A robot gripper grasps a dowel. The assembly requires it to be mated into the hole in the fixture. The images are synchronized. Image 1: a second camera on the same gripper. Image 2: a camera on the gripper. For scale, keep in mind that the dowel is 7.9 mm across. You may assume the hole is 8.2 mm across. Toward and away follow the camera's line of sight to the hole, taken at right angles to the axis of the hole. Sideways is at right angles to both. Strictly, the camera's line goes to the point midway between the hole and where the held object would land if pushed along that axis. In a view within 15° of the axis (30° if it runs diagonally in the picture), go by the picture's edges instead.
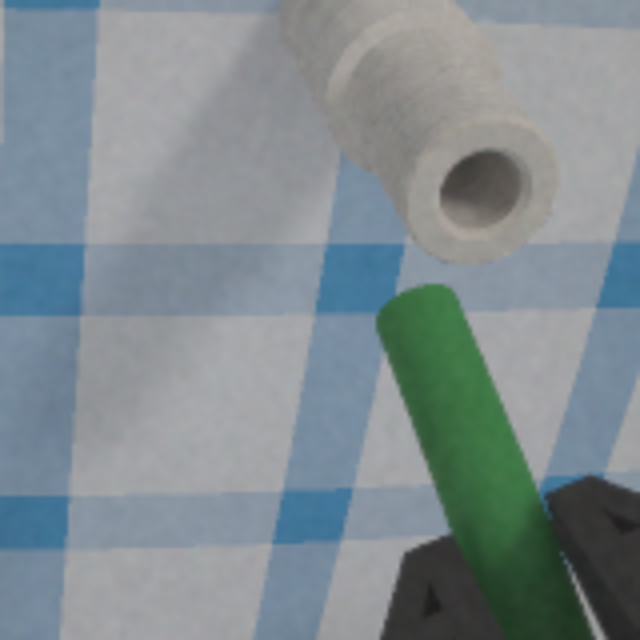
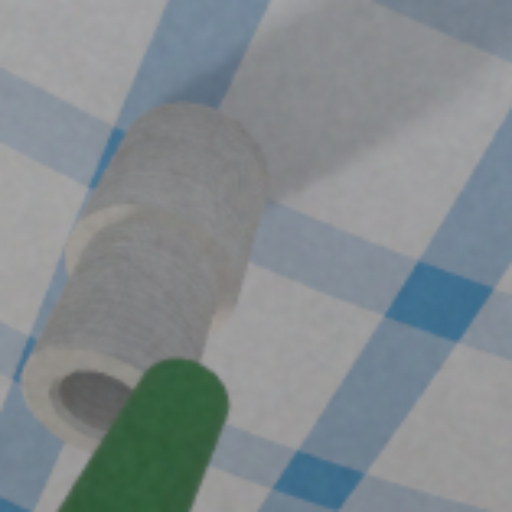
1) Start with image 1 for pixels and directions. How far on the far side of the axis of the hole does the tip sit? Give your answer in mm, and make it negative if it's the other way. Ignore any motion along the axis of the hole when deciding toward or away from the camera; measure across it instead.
4.4

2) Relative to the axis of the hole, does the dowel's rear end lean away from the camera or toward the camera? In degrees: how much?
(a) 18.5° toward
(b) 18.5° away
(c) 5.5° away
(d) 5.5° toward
b

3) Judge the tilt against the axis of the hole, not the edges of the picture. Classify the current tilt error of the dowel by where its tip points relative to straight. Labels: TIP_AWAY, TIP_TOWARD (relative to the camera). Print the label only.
TIP_TOWARD
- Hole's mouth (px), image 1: (483, 194)
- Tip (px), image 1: (416, 312)
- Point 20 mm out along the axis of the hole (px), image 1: (566, 317)
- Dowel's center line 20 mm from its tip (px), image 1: (490, 500)
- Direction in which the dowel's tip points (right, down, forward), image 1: [-0.15, -0.71, 0.69]
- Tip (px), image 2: (183, 399)
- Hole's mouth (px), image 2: (98, 407)
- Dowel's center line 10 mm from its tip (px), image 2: (158, 449)
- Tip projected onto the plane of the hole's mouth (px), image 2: (192, 370)
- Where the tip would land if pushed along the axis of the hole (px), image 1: (404, 288)
